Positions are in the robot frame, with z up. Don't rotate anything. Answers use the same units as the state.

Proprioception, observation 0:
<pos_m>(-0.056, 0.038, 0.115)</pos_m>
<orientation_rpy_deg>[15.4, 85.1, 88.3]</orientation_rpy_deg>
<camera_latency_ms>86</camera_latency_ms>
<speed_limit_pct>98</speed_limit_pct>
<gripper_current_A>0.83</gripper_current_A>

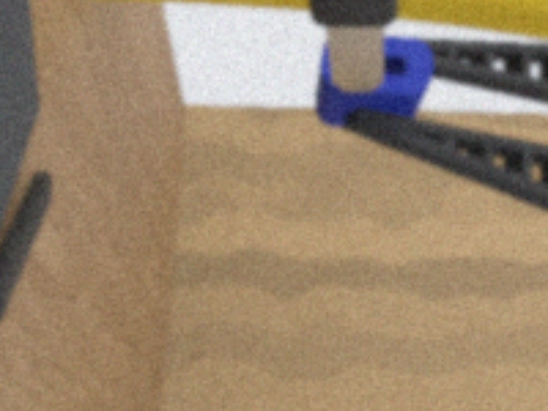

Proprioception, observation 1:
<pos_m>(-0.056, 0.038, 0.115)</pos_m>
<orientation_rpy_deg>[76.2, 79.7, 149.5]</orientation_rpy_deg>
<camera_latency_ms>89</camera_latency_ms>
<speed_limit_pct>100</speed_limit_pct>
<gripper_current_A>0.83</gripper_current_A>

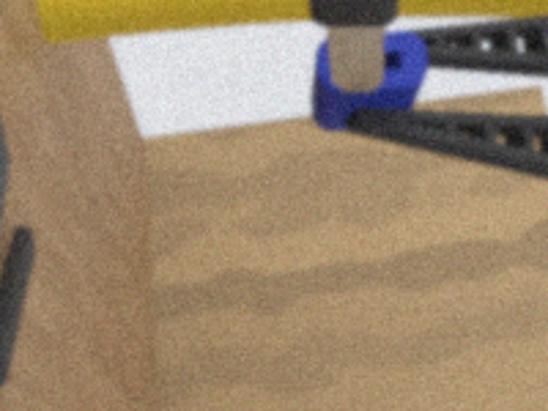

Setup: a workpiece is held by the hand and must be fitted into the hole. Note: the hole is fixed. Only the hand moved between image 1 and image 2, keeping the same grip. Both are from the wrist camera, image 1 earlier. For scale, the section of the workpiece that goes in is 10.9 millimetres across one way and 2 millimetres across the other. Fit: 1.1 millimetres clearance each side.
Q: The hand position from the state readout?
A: (-0.056, 0.038, 0.115)
